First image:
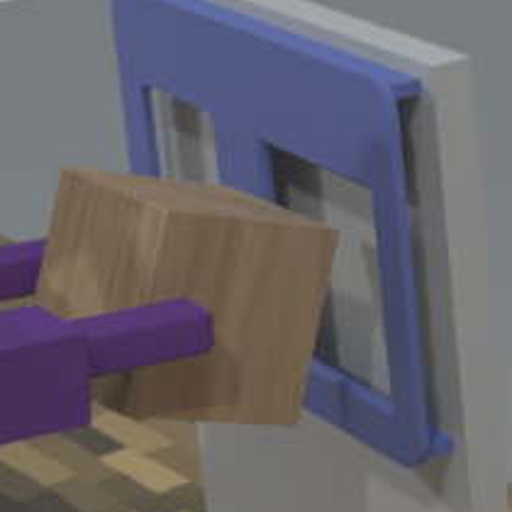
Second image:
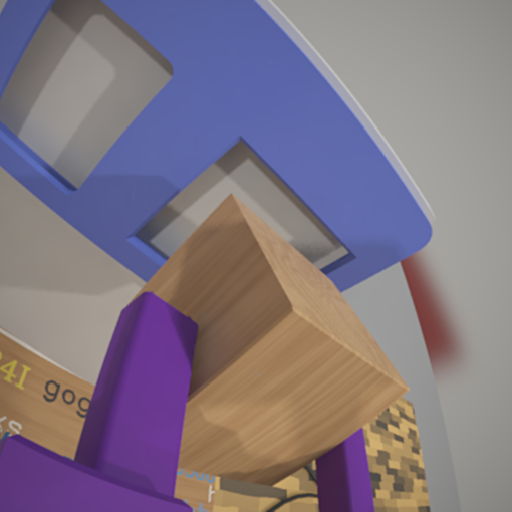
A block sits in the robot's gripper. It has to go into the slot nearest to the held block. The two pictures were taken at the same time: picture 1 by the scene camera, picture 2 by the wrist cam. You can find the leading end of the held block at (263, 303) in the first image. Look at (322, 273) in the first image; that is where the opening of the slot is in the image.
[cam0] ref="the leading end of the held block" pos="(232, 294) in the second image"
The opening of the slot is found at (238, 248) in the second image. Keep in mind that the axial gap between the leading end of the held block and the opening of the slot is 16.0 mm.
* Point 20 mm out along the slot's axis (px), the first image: (241, 296)
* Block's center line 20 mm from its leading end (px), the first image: (186, 296)
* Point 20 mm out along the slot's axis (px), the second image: (229, 298)
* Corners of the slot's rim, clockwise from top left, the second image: (130, 239), (239, 142), (351, 257), (237, 319)
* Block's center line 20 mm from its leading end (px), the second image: (249, 345)
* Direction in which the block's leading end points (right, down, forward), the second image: [-0.27, -0.49, 0.83]
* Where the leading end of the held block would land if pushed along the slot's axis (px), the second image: (238, 256)
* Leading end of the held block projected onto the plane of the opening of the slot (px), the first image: (328, 285)
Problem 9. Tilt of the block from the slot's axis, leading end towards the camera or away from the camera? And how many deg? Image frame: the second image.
14 degrees away
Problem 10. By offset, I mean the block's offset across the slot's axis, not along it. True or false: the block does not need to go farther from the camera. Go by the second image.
True
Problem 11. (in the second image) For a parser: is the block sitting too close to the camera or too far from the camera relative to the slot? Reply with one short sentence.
It is too far from the camera.
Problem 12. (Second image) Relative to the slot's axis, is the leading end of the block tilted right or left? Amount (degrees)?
17 degrees left
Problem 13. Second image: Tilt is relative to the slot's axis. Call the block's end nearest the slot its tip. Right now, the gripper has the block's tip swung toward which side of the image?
Left
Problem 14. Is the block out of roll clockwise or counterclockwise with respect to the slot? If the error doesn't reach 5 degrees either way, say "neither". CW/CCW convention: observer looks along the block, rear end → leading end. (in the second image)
neither
